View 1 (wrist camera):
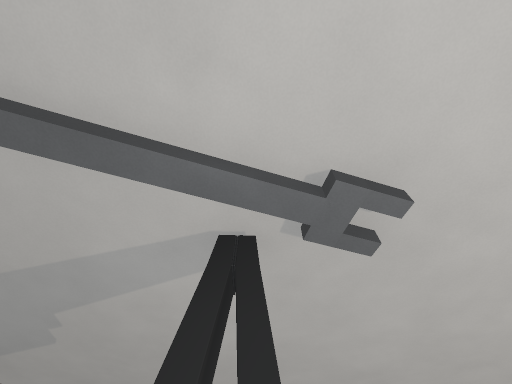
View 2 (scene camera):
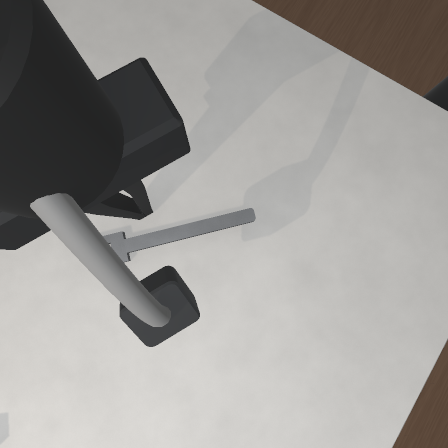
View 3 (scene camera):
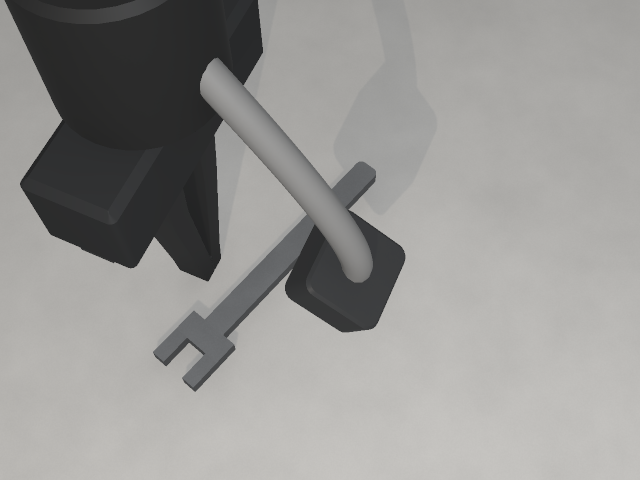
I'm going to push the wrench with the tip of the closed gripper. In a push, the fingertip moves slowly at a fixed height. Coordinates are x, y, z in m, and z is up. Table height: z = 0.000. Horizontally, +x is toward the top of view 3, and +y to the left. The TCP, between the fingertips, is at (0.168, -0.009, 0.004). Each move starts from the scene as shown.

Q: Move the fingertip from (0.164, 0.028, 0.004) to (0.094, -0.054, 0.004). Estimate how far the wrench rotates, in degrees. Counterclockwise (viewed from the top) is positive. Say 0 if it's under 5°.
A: 44

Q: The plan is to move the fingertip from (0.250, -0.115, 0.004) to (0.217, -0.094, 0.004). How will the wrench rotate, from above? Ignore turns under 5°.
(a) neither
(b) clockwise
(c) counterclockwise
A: a

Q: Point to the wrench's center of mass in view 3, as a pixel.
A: (267, 274)

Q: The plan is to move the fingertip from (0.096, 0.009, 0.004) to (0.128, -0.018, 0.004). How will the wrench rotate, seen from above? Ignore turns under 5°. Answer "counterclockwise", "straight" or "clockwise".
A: straight

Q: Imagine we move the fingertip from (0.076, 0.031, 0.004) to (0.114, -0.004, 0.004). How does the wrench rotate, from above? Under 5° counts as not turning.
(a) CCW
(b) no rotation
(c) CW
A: b

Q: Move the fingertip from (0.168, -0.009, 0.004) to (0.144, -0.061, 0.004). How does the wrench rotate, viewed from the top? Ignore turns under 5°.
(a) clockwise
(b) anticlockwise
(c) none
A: b

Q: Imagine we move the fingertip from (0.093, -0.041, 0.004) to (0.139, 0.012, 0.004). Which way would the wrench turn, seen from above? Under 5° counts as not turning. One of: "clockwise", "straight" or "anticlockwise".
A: clockwise

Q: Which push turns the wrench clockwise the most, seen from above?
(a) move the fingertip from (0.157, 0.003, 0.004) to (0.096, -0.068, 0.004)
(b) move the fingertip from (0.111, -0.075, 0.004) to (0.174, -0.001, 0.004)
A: (b)

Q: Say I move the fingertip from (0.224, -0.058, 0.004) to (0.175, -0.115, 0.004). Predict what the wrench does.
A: It slides, and turns clockwise by about 35° (seen from above).

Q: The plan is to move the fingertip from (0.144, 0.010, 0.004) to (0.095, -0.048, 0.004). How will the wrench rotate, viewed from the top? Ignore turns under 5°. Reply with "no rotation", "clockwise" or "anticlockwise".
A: anticlockwise

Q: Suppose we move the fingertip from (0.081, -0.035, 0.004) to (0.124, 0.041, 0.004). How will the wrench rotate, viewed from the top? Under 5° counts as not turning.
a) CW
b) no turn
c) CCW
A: a
